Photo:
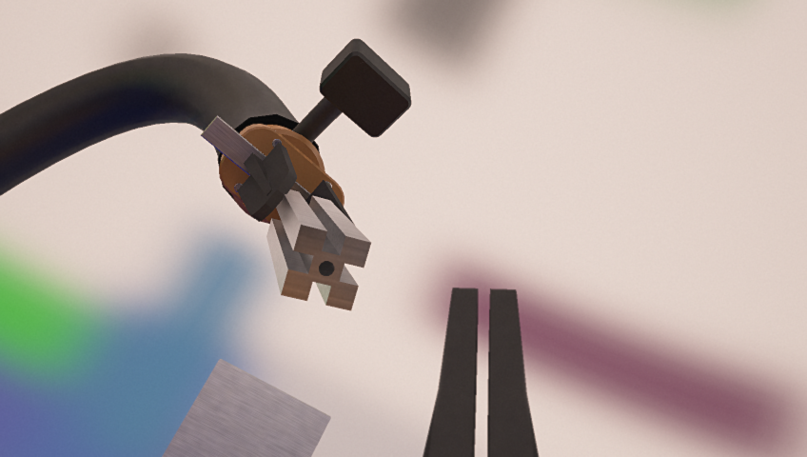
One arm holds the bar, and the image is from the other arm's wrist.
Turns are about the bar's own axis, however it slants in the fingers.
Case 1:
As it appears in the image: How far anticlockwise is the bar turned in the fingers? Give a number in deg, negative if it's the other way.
25
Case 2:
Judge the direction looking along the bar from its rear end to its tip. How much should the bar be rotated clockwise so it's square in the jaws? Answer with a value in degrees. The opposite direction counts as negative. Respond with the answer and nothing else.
-25
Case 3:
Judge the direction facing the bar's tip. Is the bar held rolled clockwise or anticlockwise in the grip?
anticlockwise
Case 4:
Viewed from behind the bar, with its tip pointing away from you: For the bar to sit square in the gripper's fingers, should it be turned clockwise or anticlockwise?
anticlockwise
